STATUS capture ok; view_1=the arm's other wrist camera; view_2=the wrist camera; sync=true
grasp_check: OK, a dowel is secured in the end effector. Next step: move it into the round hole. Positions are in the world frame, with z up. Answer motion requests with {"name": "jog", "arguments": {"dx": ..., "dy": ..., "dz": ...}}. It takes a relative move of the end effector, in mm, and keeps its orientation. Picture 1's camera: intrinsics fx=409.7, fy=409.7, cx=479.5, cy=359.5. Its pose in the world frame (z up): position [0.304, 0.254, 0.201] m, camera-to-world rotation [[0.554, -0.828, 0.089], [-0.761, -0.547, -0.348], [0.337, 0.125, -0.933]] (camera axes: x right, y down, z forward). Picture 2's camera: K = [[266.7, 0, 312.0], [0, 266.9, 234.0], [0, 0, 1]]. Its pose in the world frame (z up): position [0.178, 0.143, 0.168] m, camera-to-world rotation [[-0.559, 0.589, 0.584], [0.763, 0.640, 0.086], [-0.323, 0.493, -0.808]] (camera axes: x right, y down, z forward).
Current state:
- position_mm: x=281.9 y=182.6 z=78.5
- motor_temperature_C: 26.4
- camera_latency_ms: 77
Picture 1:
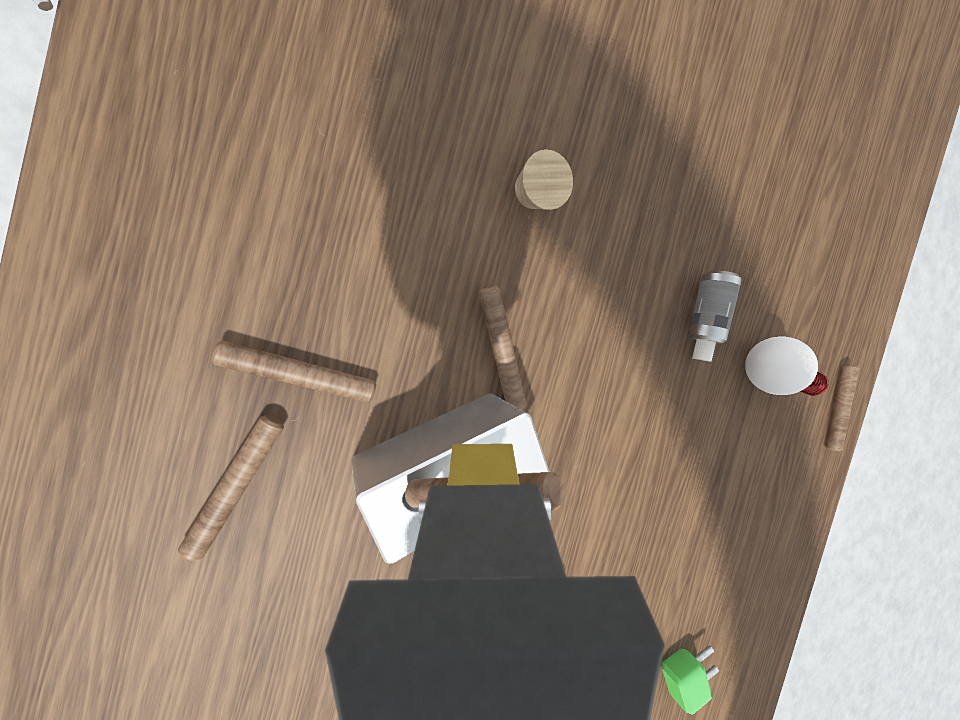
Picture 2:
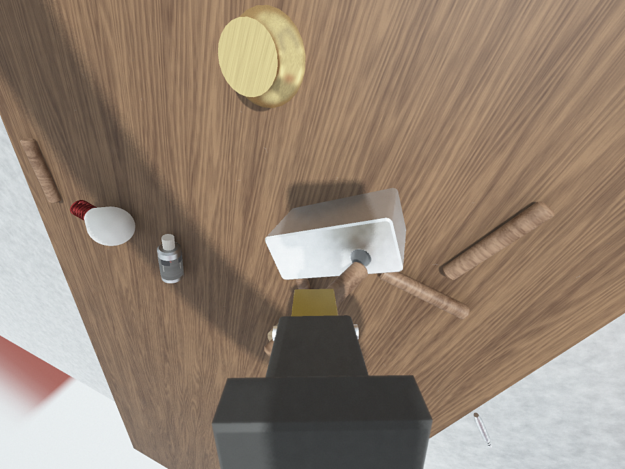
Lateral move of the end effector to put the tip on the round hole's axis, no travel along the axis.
{"name": "jog", "arguments": {"dx": -2.0, "dy": -3.7, "dz": 0.0}}
